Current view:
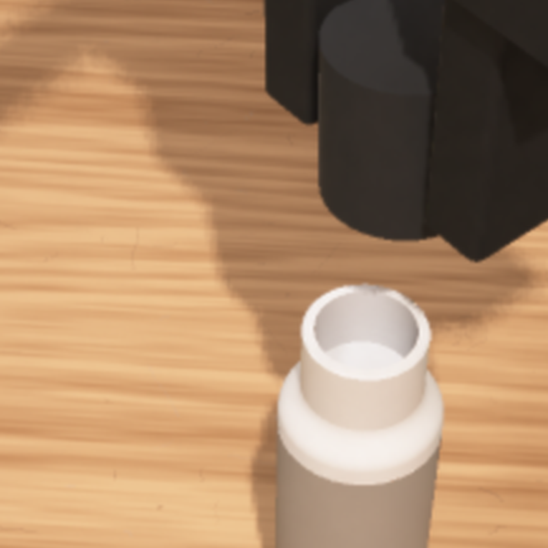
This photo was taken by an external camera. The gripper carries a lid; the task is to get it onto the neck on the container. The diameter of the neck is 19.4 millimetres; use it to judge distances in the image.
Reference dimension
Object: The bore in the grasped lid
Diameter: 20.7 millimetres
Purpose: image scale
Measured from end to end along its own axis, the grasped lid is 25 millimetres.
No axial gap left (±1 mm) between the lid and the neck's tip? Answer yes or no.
No
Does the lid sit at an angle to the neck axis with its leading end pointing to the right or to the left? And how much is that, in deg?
Right, 1°
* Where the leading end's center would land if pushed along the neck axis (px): [391, 312]
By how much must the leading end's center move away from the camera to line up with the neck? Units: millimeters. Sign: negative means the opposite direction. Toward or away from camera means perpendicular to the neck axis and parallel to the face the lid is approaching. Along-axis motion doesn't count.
-4
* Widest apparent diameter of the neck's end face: 129 px
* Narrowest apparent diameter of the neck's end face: 95 px
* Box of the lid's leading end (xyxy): [319, 132, 485, 242]
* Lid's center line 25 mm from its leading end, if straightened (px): [414, 43]
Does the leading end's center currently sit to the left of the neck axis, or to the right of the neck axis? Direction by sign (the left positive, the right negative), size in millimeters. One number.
-4
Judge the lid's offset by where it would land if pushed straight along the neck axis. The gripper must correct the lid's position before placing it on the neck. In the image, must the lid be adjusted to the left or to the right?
To the left
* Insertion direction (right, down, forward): [-0.02, 0.66, 0.75]
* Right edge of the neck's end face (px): [430, 334]
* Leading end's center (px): [402, 185]
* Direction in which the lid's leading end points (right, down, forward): [0.00, 0.68, 0.73]
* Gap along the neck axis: 26 mm
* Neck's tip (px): [366, 329]
